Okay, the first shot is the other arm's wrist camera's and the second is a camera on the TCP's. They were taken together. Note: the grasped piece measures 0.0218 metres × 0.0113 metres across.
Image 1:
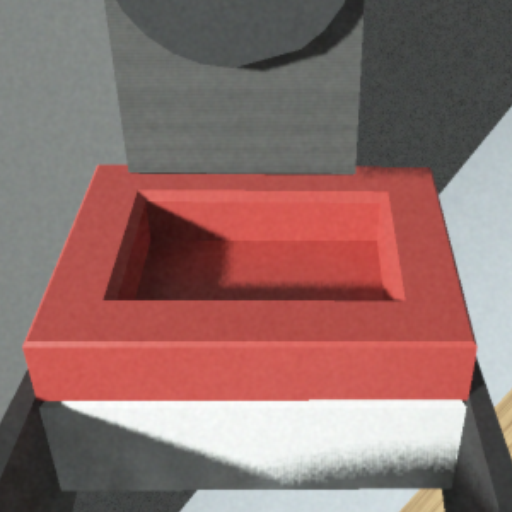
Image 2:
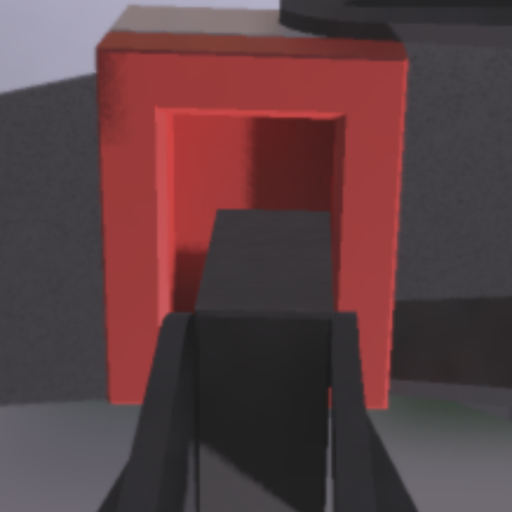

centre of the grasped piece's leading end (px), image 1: (246, 147)
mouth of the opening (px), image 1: (259, 240)
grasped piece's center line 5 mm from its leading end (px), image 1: (244, 102)
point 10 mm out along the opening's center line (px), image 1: (257, 166)
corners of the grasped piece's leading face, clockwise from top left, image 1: (147, 120), (349, 122), (355, 177), (129, 175)
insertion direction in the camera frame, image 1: [-0.02, 0.82, 0.57]
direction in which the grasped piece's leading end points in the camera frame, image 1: [-0.02, 0.82, 0.58]
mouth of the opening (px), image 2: (249, 240)
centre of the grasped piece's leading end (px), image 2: (271, 305)
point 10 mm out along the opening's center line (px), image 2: (244, 279)
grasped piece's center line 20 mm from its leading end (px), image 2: (263, 414)
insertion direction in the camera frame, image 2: [-0.02, -0.32, 0.95]
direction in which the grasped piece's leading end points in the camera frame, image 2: [-0.02, -0.32, 0.95]
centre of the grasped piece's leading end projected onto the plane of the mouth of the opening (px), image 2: (276, 248)
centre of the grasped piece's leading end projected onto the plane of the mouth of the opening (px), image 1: (250, 256)
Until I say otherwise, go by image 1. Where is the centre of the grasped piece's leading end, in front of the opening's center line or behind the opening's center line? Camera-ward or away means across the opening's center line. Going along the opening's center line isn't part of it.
in front
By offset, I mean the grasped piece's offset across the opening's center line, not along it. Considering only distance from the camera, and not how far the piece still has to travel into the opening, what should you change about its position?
Move it farther from the camera
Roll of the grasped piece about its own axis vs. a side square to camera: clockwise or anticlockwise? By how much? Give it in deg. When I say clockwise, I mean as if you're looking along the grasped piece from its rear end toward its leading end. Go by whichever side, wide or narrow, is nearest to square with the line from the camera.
clockwise, 5°
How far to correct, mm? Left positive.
-1 mm
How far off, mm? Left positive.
1 mm
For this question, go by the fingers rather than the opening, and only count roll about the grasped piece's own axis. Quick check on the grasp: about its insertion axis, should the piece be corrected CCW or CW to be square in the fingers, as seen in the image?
CCW
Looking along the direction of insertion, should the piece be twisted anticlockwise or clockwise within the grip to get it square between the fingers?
anticlockwise
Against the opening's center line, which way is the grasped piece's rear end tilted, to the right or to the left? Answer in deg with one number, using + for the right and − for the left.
0
